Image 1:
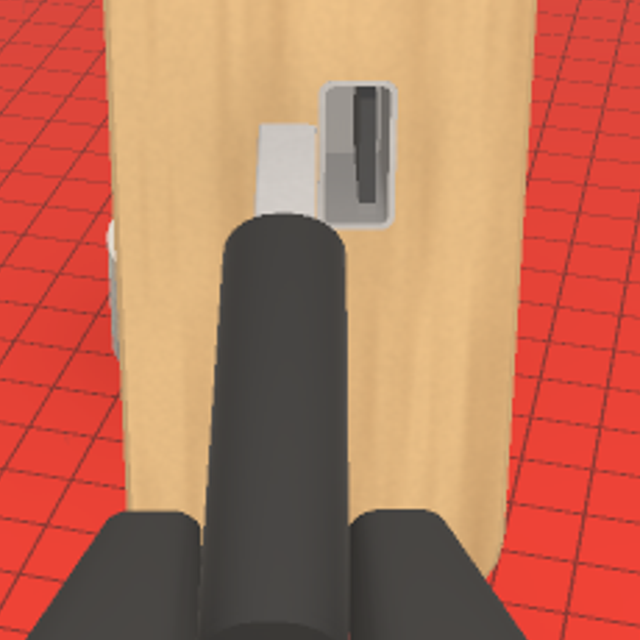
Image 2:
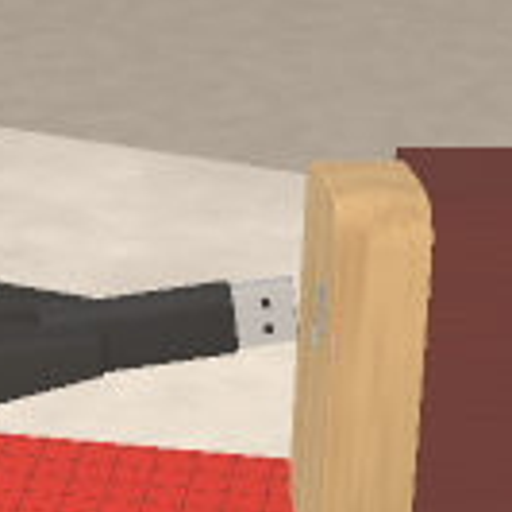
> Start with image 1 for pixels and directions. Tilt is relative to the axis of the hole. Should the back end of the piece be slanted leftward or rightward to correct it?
It should be slanted rightward.
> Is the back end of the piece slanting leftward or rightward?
It slants leftward.
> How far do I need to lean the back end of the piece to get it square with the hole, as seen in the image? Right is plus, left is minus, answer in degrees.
2.0°
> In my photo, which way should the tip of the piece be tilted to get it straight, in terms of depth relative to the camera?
Away from the camera
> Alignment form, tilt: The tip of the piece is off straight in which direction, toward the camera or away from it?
The tip is off straight by 8.7° toward the camera.
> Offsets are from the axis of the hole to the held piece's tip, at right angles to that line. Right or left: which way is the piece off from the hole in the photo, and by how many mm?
Left, 5.7 mm
